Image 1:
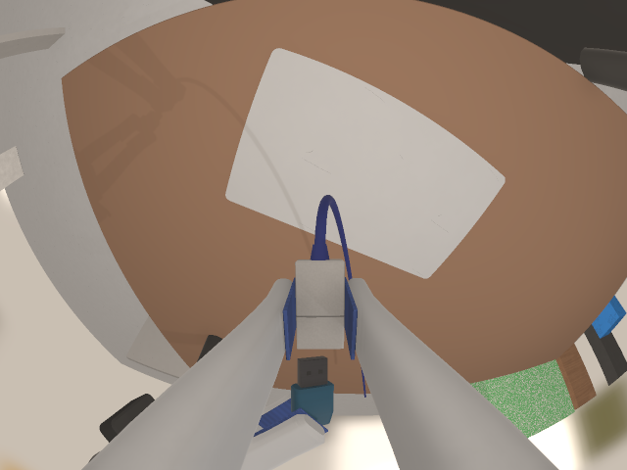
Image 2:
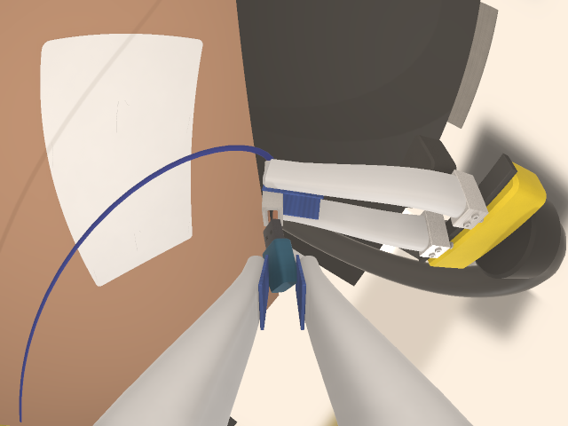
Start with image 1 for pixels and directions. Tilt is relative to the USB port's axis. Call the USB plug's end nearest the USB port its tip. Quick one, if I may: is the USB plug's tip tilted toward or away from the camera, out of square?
Away
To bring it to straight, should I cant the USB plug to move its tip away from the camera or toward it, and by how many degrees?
Tip toward the camera, 11°
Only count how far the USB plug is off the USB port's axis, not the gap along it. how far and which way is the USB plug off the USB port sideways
3.2 mm left
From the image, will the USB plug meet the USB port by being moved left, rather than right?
No
